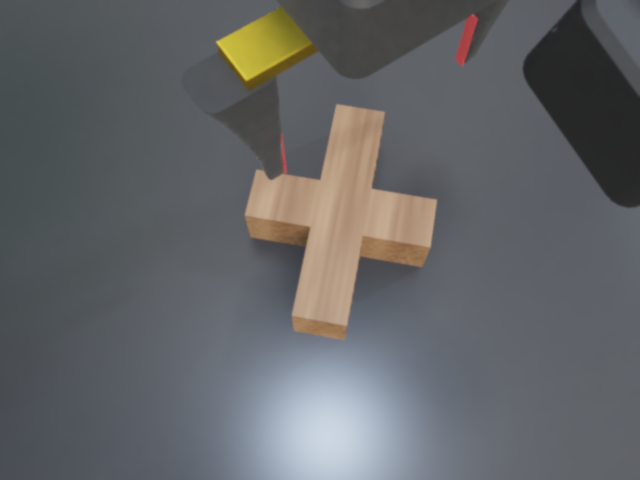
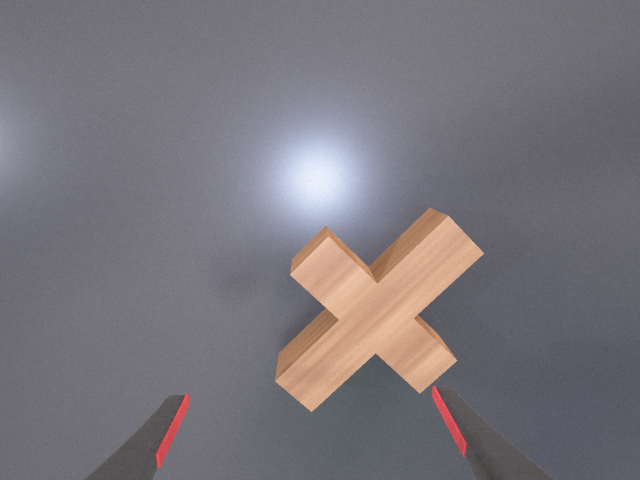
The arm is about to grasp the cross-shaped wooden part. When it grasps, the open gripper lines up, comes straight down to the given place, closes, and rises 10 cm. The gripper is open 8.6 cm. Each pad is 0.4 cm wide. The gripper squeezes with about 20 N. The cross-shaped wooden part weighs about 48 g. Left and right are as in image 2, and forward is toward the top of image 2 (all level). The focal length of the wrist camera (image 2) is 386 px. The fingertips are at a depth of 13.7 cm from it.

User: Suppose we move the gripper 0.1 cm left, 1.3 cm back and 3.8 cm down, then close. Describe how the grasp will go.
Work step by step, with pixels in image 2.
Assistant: Open fingertips: [215, 371] and [403, 366]
Their height above the table: 1.1 cm
Way in: a finger hits the cross-shaped wooden part at [410, 377].
Answer: A finger hits the cross-shaped wooden part on the way in.

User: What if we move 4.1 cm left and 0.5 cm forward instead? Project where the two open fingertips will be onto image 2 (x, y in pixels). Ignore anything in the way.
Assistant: [67, 387] and [316, 380]

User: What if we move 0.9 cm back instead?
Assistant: [191, 420] and [430, 412]
